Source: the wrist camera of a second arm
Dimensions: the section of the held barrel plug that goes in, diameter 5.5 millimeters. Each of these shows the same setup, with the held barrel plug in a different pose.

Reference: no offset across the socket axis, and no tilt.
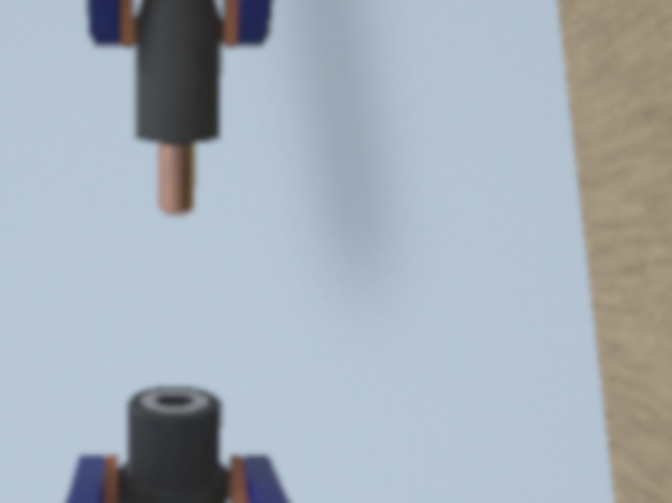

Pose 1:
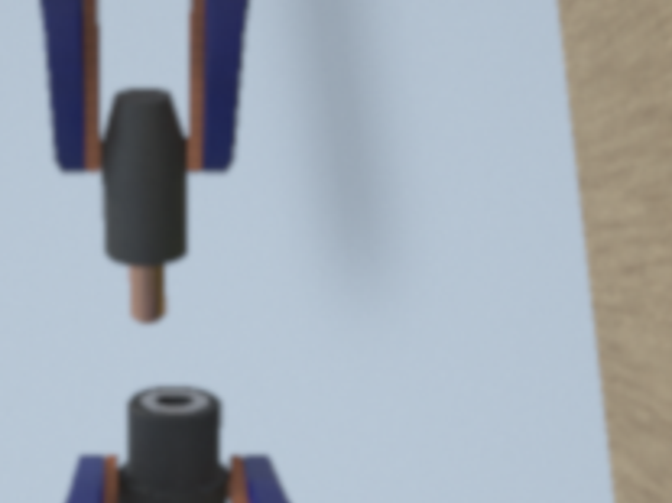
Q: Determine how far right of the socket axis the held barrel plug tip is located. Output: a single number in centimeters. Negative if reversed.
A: -0.41

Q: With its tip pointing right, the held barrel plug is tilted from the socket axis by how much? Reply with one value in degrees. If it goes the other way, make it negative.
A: 1
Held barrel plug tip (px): (148, 318)

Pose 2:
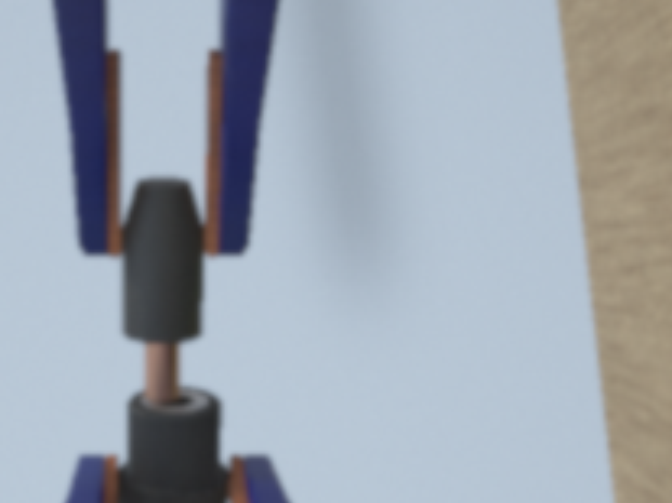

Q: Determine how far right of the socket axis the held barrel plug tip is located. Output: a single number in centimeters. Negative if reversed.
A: -0.19

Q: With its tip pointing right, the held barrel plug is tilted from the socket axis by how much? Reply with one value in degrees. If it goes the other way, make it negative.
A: 0
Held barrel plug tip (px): (162, 400)

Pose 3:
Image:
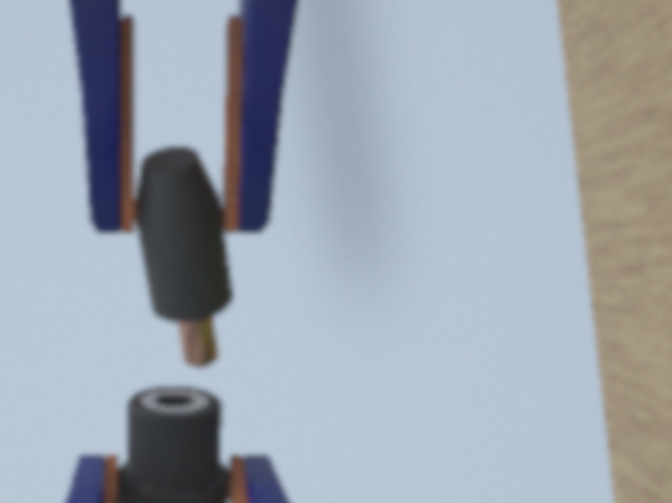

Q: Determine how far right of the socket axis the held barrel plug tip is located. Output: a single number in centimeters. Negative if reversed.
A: 0.41

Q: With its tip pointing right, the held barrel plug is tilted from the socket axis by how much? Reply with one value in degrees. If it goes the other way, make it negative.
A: 9
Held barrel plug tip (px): (201, 361)

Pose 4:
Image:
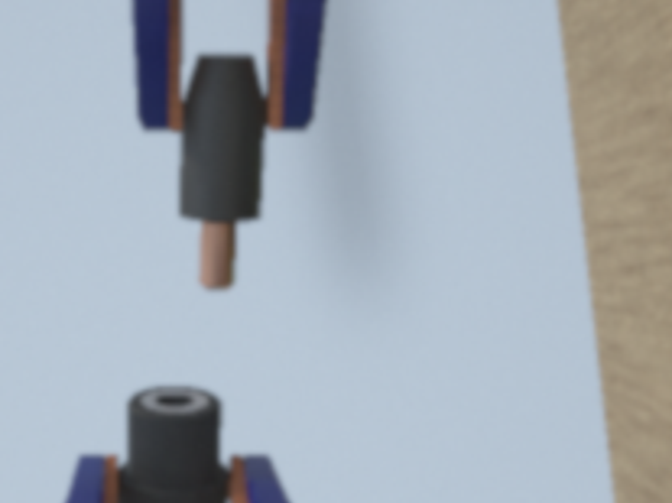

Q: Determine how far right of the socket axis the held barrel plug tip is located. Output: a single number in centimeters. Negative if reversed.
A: 0.62

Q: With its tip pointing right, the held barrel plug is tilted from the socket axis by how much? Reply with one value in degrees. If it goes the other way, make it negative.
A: -1
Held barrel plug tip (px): (216, 288)

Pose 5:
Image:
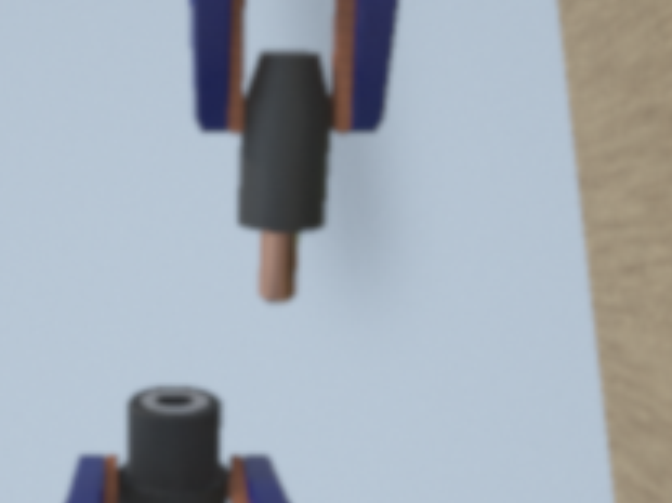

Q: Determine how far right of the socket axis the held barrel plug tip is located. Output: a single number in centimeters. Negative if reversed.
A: 1.48

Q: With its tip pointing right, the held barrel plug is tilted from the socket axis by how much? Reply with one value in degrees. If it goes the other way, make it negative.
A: -1
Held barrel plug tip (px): (276, 300)
